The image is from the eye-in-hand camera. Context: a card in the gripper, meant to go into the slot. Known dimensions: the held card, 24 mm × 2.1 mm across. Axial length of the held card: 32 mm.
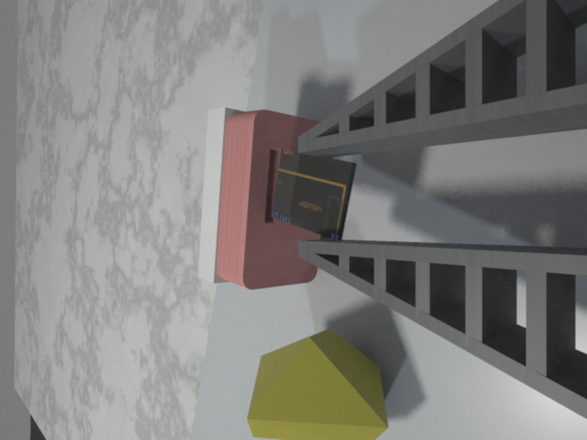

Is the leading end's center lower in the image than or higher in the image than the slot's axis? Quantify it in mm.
higher, 1 mm
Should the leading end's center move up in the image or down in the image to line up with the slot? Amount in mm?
down, 1 mm
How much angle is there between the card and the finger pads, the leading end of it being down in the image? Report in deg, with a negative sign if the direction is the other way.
-14
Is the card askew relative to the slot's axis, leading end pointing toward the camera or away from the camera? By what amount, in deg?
toward, 2°
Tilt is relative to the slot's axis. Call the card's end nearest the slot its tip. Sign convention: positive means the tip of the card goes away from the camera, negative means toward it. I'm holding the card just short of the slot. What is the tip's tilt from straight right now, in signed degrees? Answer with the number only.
-2
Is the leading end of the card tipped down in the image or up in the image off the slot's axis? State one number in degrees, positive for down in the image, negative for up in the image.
-8
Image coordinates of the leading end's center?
x=278, y=183
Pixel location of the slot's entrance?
x=272, y=186
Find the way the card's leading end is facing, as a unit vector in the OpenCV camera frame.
[-0.67, -0.25, 0.70]
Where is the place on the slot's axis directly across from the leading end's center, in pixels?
x=277, y=186
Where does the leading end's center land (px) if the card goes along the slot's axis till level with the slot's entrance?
x=273, y=182
